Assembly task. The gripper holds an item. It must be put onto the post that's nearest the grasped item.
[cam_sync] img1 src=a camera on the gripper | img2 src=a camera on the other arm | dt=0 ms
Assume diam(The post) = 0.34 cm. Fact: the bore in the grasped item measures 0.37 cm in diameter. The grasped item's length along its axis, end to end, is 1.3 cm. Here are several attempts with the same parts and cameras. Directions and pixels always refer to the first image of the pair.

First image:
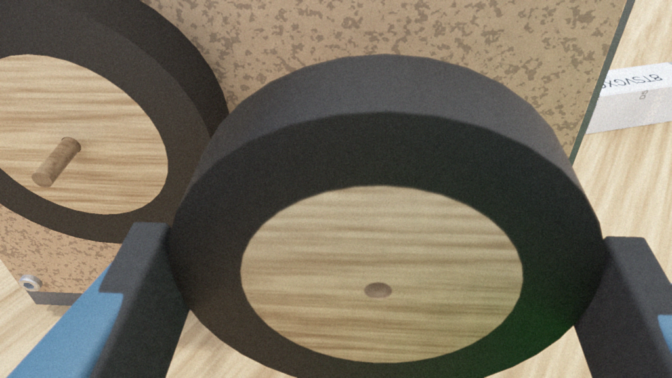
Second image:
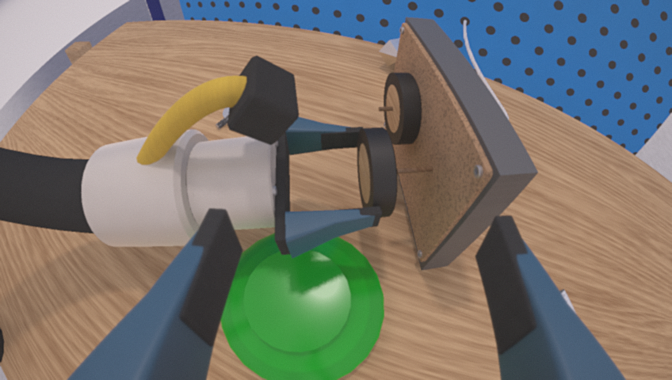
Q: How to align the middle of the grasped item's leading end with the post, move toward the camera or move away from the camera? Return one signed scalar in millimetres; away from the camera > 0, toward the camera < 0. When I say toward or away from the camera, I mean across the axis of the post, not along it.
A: 0.0

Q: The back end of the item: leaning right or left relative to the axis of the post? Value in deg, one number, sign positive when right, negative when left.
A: 0.0

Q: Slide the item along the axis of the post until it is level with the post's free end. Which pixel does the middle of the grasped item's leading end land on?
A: [378, 188]

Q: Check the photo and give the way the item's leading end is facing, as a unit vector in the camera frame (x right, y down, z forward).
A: [0.07, -0.65, 0.75]

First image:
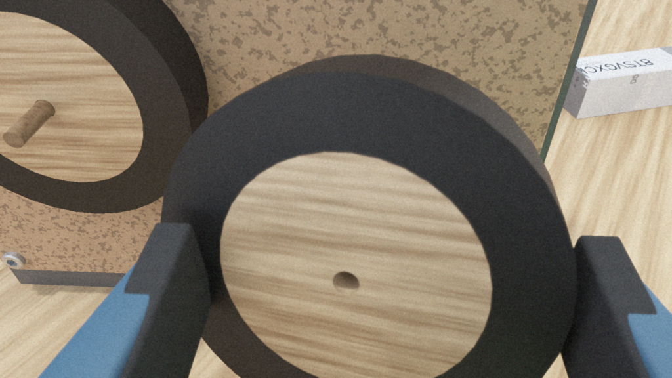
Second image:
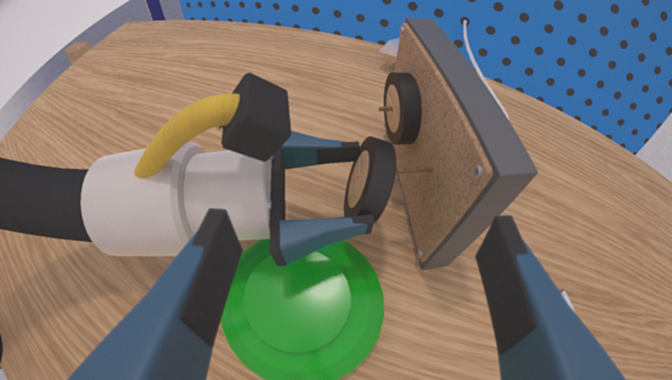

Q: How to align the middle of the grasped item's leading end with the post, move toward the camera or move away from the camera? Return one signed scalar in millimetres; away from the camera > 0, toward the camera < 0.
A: -8.1

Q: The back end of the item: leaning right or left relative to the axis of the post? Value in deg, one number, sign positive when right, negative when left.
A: -11.9

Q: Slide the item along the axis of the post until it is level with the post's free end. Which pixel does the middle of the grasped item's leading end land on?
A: [368, 185]

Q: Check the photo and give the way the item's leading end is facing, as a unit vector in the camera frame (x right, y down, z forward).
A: [0.27, -0.40, 0.88]

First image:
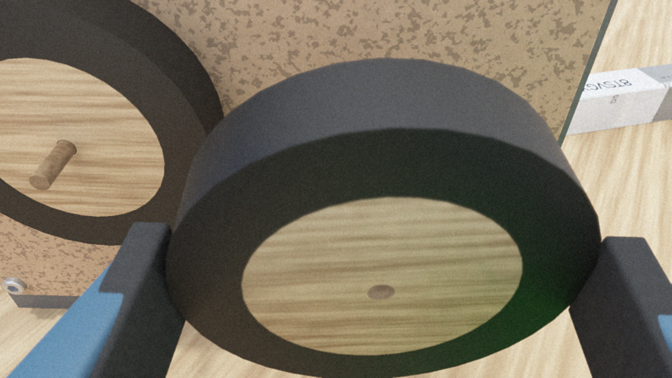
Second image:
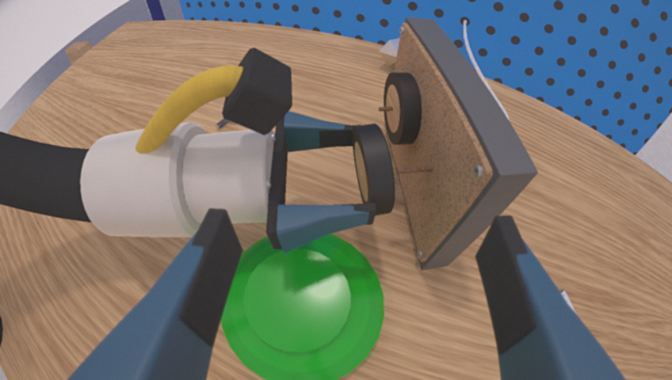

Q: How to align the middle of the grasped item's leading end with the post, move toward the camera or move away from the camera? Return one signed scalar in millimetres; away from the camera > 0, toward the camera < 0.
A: 3.1

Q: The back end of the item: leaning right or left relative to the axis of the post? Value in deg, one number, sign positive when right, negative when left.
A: 3.1

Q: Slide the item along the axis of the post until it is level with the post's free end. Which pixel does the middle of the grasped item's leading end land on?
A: [370, 176]

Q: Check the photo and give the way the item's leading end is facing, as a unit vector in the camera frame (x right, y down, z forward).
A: [-0.03, -0.71, 0.70]
